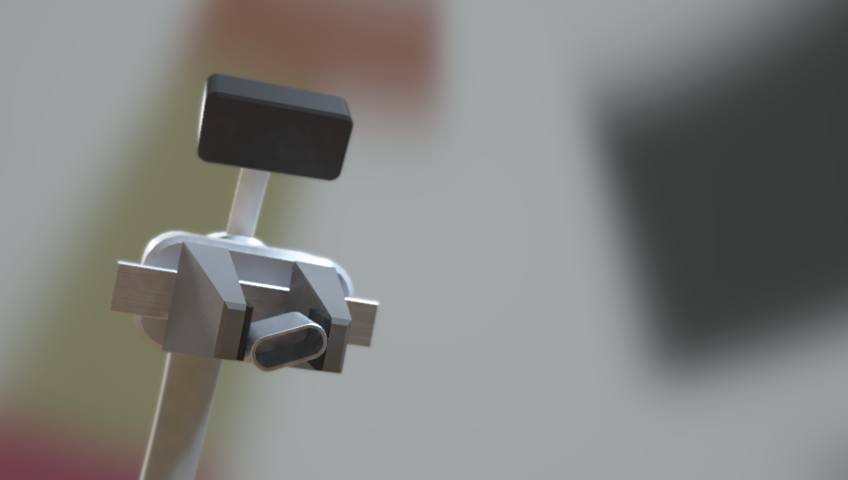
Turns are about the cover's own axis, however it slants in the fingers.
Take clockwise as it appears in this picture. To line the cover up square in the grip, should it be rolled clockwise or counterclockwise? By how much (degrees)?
clockwise, 23.7°
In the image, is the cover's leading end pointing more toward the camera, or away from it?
toward
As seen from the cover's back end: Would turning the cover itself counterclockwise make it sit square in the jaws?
yes
